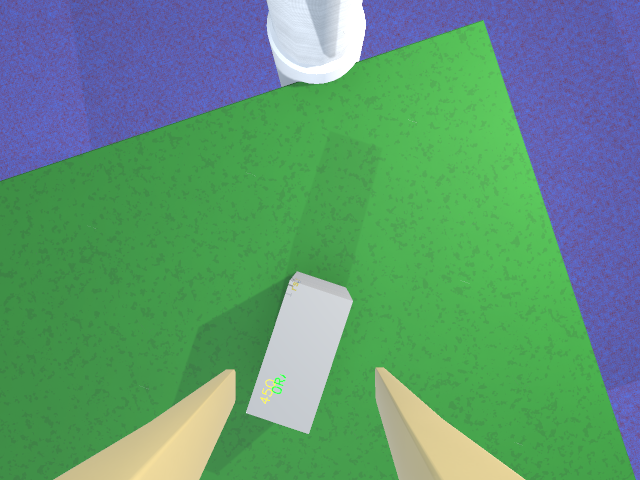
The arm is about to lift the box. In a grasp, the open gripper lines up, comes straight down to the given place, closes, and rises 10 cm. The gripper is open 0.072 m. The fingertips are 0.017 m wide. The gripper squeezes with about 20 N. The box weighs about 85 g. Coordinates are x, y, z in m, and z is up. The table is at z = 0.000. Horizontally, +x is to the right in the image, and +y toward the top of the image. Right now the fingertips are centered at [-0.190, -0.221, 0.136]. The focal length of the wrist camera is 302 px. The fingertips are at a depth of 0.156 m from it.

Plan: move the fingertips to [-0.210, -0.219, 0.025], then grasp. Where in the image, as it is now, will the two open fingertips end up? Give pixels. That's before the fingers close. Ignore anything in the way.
[248, 322] and [330, 321]

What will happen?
A finger hits the box on the way in.
